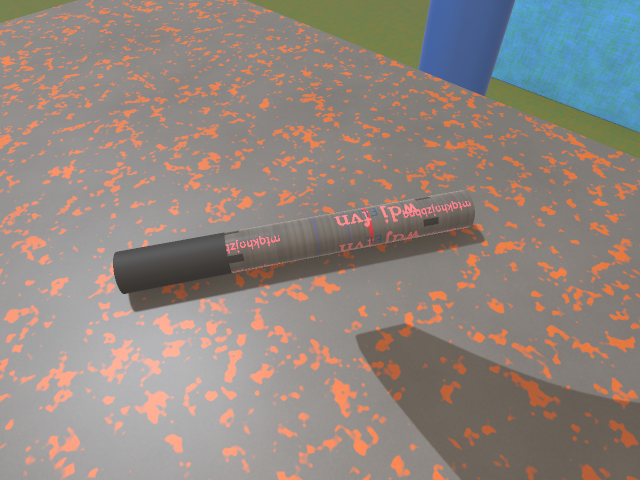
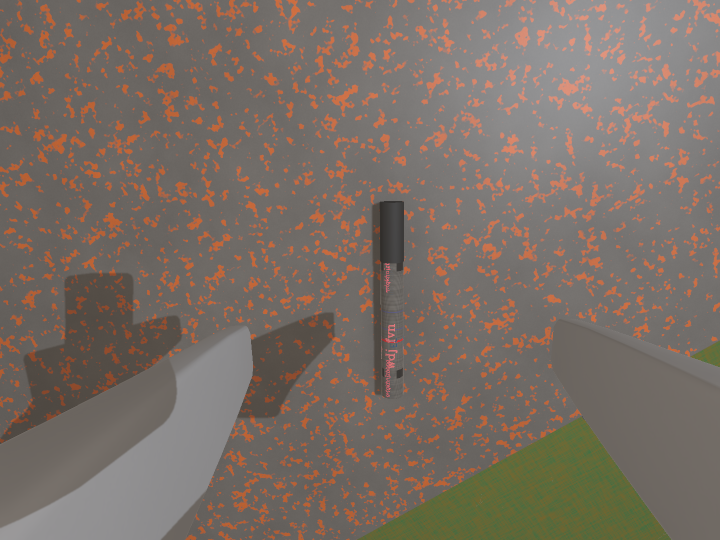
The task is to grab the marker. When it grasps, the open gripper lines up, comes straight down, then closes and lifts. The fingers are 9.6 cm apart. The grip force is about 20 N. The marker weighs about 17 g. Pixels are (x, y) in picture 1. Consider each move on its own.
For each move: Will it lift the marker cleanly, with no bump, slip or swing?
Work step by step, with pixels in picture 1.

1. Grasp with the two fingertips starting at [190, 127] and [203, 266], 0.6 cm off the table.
Way in: a finger hits the marker at [214, 248].
Answer: No.

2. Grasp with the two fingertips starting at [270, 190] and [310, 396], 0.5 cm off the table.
Way in: clear.
The fingers overlap it by 1.1 cm from their tips.
Width at the pads: 1.6 cm
Once gripped, the pads press on it head-on.
Weight: about 17 g
Center of mass: [302, 239], 0.9 cm horizontally from the middle of where it's gripped
The pads can hold that.
Answer: Yes.

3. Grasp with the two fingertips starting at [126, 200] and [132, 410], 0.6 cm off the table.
Way in: clear.
The fingers overlap it by 1.1 cm from their tips.
Width at the pads: 1.6 cm
Once gripped, the pads press on it head-on.
Weight: about 17 g
Center of mass: [302, 239], 6.6 cm horizontally from the middle of where it's gripped
The pads can hold that.
Answer: Yes.

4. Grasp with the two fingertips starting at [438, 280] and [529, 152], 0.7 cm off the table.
Way in: clear.
The fingers overlap it by 0.9 cm from their tips.
They only catch its edge, so the first finger pushes it aside.
Answer: No.

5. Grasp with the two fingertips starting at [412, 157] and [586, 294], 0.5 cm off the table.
Way in: clear.
The fingers overlap it by 1.1 cm from their tips.
They only catch its edge, so the first finger pushes it aside.
Answer: No.
